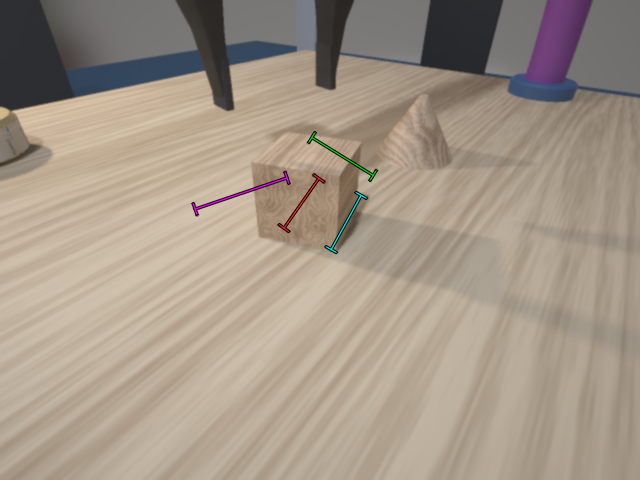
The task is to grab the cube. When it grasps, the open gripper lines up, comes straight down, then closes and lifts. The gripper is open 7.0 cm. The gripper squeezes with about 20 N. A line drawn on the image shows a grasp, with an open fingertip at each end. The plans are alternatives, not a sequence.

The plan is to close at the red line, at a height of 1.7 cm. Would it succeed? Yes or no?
Yes

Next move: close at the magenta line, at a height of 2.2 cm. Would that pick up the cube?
No.

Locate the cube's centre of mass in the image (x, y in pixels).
[309, 189]

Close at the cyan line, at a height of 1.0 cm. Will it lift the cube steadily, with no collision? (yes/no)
yes
